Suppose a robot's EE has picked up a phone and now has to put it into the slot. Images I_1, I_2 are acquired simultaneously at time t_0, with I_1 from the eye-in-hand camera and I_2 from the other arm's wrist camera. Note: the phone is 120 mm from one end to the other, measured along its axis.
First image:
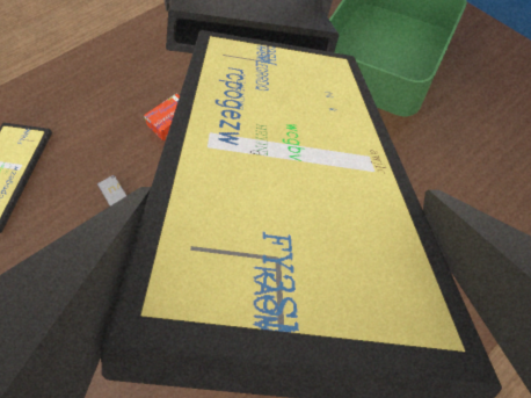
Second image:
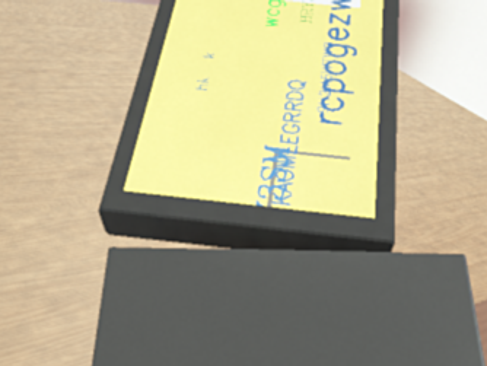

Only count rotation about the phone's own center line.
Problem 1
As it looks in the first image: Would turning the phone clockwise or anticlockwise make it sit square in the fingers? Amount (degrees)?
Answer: anticlockwise, 9.3°
